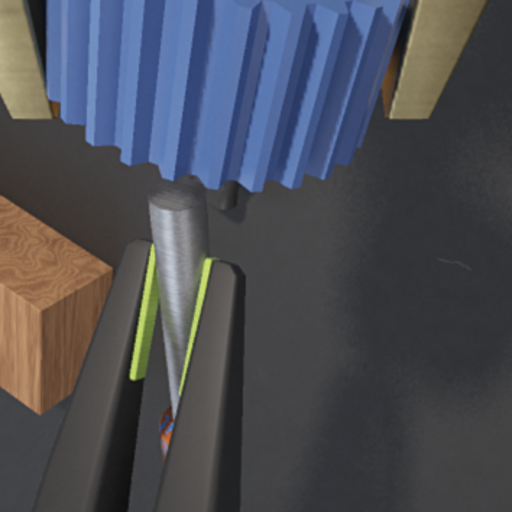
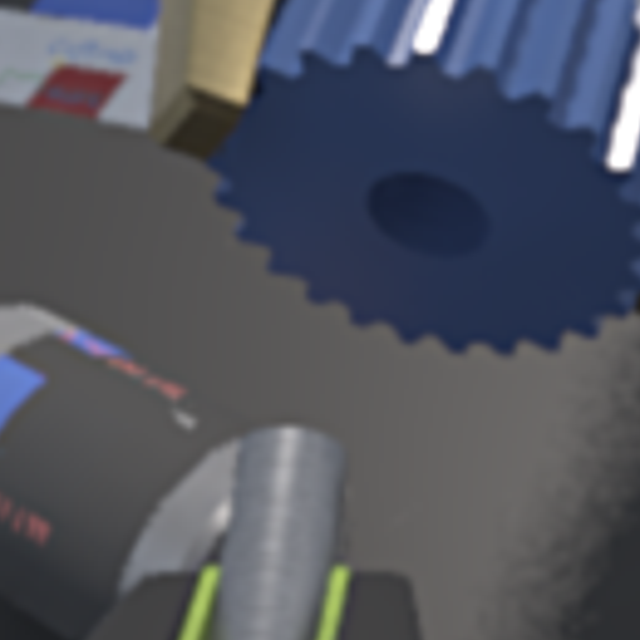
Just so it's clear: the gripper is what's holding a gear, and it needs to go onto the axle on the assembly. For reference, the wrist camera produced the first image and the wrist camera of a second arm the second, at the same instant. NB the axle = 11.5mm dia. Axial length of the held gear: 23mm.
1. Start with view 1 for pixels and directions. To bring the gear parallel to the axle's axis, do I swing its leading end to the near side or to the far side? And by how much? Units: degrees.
near side, 2°
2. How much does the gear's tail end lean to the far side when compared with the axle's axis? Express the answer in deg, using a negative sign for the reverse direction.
-2
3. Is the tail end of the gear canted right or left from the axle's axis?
right
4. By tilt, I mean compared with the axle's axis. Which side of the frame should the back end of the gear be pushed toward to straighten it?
Left
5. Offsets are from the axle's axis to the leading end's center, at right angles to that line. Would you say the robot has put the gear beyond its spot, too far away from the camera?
No
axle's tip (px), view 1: (177, 194)
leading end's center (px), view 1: (208, 95)
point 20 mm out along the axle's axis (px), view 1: (168, 88)
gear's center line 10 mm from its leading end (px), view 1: (219, 27)
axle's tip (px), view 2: (293, 453)
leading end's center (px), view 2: (428, 216)
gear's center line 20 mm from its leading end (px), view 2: (473, 87)
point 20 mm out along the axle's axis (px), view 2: (314, 293)
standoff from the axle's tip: 25 mm
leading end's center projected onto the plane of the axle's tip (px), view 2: (409, 418)
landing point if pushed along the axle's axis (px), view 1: (214, 234)
